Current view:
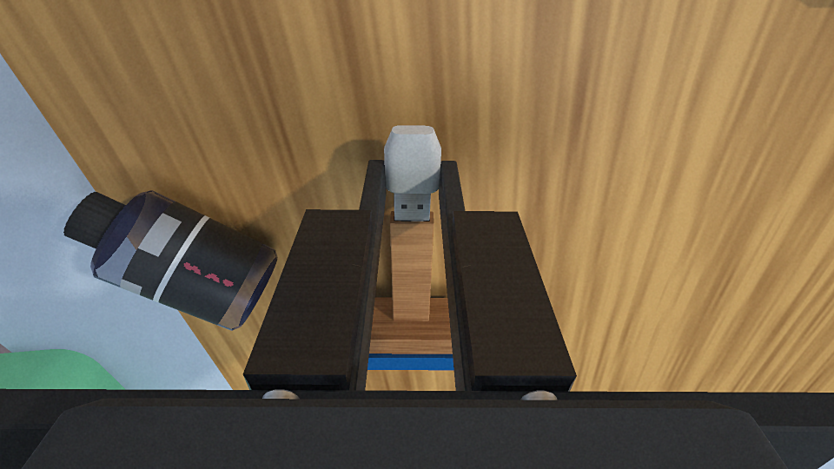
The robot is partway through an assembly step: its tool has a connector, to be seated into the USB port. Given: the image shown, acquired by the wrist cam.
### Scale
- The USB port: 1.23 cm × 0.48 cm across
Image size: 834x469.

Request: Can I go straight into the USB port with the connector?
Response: Yes. It's lined up and straight, so guide it straight in.

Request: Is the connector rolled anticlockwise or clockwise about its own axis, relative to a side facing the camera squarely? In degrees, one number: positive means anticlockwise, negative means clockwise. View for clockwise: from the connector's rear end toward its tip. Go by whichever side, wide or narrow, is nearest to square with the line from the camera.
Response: 0
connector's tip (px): (412, 217)
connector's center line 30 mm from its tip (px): (412, 134)
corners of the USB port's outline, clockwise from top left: (394, 213), (429, 213), (430, 221), (393, 221)
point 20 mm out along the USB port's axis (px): (412, 164)
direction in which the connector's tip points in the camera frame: [-0.02, 0.79, 0.61]

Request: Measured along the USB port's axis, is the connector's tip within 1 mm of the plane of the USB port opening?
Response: yes
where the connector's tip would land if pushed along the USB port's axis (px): (412, 217)
